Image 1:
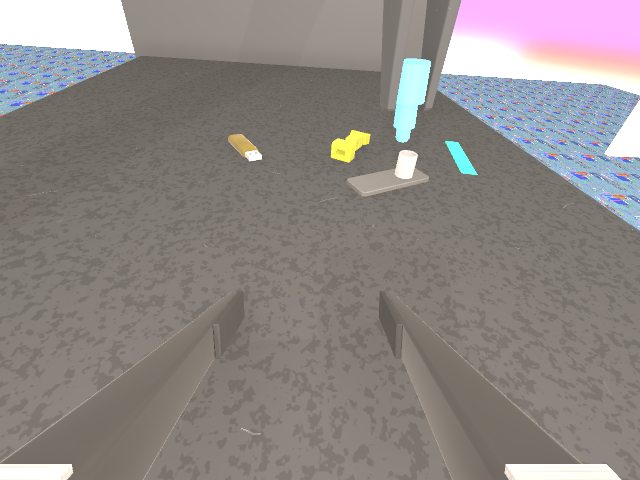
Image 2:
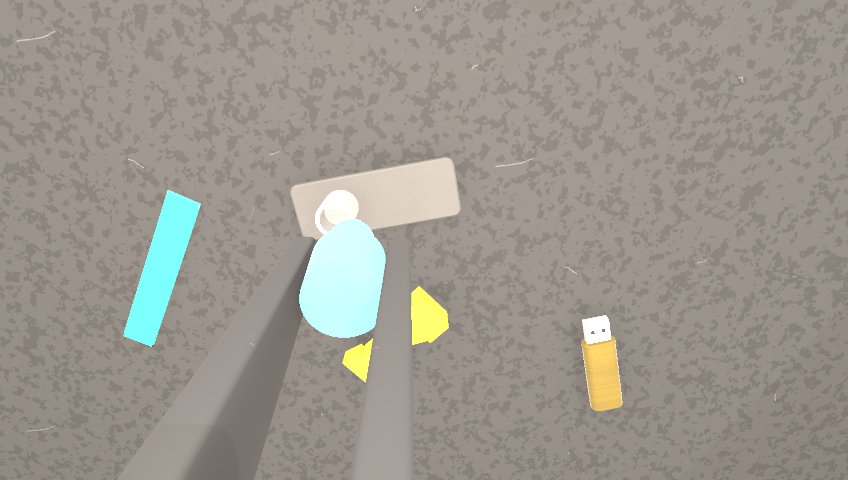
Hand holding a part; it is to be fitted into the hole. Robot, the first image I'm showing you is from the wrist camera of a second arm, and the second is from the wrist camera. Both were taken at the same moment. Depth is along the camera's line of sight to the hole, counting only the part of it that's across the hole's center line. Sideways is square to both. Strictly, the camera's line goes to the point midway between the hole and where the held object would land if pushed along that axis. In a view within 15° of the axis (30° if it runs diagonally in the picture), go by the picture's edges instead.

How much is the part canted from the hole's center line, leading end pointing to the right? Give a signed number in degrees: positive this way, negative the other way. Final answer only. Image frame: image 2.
-5

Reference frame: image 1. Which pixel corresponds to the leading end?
(402, 140)

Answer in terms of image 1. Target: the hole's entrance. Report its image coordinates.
(408, 153)

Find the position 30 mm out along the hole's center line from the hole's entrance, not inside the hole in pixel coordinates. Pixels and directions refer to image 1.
(417, 117)

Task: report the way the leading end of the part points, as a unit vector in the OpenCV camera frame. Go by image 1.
[0.02, 0.78, 0.62]

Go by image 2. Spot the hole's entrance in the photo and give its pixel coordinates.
(333, 220)

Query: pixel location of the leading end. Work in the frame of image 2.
(353, 229)

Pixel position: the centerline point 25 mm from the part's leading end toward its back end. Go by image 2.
(349, 255)

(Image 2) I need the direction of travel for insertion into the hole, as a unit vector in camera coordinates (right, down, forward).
[0.00, -0.35, 0.94]

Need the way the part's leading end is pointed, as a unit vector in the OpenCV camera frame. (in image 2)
[-0.08, -0.37, 0.93]

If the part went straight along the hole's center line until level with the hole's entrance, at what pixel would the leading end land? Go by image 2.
(356, 220)

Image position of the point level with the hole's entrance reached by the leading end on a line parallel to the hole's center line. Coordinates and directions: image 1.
(398, 154)

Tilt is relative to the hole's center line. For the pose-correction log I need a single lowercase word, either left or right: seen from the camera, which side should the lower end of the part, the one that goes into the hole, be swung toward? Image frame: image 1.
left

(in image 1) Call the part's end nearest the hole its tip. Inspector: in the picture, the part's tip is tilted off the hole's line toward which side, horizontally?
Right
